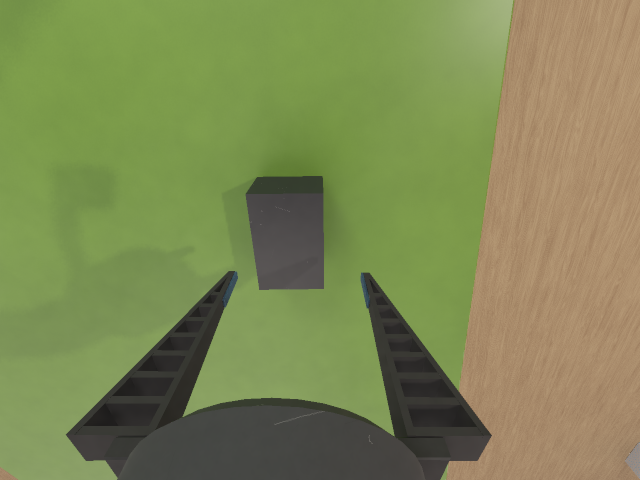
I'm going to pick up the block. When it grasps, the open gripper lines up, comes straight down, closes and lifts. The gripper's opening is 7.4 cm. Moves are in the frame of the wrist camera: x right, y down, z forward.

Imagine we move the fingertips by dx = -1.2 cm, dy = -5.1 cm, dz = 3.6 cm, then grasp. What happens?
It's held firmly, and lifts cleanly.

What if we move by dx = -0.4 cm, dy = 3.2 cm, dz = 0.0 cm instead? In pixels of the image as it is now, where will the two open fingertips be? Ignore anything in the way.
[230, 327] and [353, 328]

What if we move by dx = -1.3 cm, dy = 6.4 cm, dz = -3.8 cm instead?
[187, 421] and [345, 422]
